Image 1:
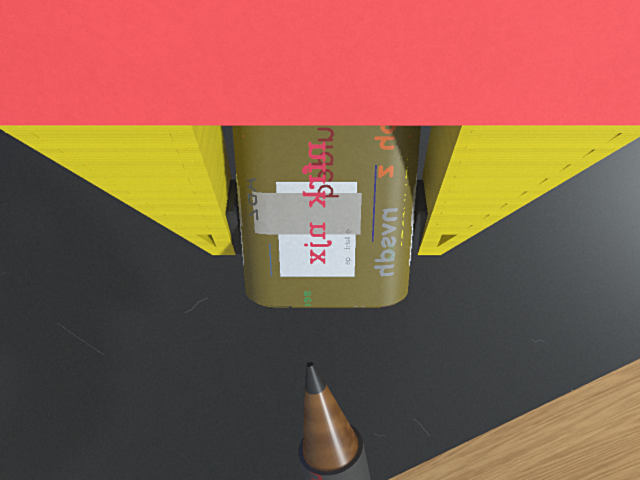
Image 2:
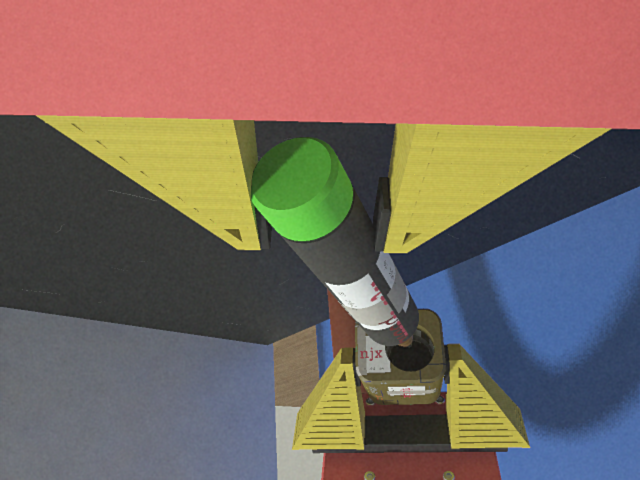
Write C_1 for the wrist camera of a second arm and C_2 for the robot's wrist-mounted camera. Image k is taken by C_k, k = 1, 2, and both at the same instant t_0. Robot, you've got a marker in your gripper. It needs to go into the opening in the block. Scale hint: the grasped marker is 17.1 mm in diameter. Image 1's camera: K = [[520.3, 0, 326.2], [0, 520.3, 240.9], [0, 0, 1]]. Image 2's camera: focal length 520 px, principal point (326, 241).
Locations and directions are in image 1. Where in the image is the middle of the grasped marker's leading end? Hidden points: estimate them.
(309, 364)
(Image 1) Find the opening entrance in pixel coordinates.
(308, 276)
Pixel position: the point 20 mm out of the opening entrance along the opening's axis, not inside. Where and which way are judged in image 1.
(309, 348)
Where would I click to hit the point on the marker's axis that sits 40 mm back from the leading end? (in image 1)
(337, 475)
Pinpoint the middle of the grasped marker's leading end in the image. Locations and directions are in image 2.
(409, 344)
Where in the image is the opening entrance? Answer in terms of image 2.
(409, 346)
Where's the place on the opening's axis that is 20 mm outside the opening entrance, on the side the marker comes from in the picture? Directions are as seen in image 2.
(408, 332)
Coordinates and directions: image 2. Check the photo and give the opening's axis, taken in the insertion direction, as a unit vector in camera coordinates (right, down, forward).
[0.16, 0.43, 0.89]
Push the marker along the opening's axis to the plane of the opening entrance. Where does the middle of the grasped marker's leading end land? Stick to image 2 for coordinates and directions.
(410, 358)
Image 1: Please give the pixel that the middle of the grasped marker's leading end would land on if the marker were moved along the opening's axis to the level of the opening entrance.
(308, 286)
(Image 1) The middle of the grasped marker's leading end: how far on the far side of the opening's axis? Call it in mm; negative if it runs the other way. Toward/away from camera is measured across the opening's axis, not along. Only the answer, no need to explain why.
-5
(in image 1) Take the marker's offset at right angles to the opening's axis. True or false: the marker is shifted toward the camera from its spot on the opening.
True
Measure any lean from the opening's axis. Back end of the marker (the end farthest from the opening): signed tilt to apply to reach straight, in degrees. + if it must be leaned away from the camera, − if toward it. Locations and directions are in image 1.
-2.1°
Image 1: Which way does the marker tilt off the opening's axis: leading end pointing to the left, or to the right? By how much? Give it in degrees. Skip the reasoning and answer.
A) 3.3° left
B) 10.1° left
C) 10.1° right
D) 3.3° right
B
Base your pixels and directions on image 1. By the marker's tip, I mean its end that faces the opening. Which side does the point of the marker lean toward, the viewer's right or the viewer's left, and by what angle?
The viewer's left, 10.1°
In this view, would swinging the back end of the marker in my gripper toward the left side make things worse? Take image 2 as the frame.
Yes
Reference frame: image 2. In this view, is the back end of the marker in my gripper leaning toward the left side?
Yes
